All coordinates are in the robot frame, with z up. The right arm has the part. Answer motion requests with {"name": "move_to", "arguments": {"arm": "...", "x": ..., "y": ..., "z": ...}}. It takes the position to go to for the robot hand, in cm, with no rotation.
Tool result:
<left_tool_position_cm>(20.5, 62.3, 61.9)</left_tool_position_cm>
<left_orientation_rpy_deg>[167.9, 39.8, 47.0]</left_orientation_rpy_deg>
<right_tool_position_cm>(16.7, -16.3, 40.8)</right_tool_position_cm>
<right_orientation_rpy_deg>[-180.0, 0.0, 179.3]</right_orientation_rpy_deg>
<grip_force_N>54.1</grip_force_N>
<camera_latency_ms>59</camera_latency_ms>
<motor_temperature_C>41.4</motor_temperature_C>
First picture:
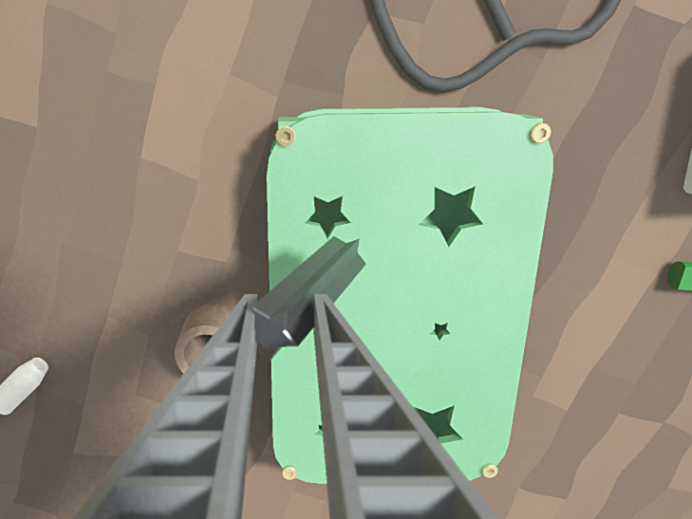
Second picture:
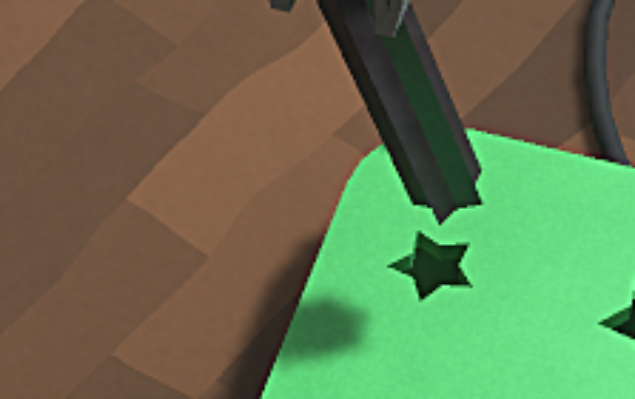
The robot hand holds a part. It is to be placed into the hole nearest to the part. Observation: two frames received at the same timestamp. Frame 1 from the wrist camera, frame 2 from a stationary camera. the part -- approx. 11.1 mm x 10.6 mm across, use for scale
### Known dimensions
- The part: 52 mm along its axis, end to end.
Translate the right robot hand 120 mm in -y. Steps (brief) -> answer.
Now at (16.7, -16.3, 40.8)
Move by (0.0, -12.0, 0.0)
x: 16.7 + 0.0 = 16.7
y: -16.3 - 12.0 = -28.3
z: 40.8 + 0.0 = 40.8
So: {"name": "move_to", "arguments": {"arm": "right", "x": 16.7, "y": -28.3, "z": 40.8}}
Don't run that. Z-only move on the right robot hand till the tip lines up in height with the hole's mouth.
{"name": "move_to", "arguments": {"arm": "right", "x": 16.7, "y": -16.3, "z": 38.5}}
